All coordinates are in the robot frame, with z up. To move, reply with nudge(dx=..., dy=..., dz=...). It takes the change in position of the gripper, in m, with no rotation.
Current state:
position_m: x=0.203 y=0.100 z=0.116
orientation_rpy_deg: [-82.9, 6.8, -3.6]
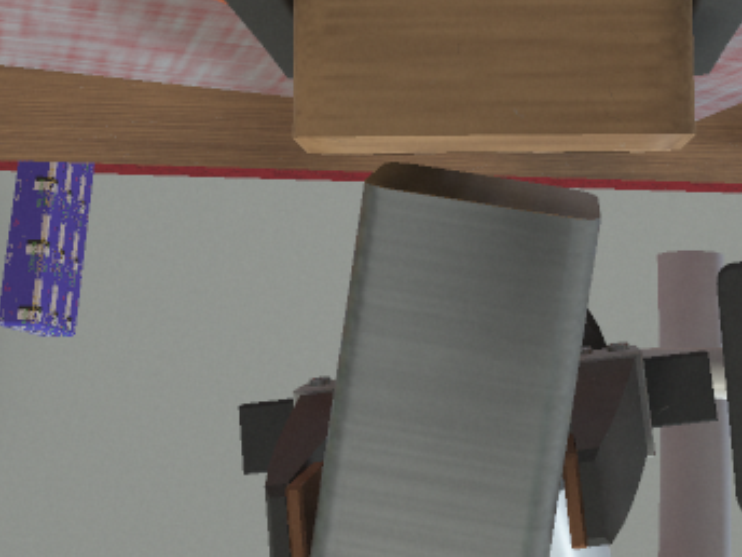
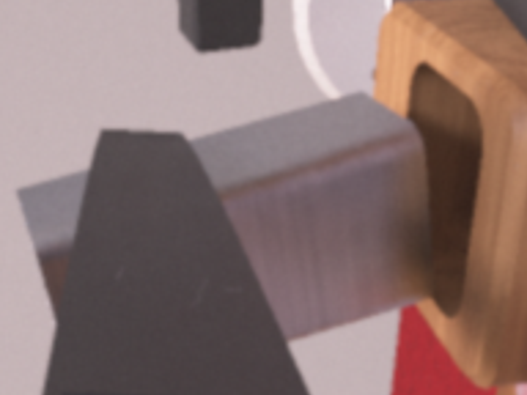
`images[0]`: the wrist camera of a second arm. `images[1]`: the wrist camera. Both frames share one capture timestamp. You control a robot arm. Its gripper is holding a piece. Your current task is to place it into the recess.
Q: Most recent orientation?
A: [-82.9, 6.8, -3.6]
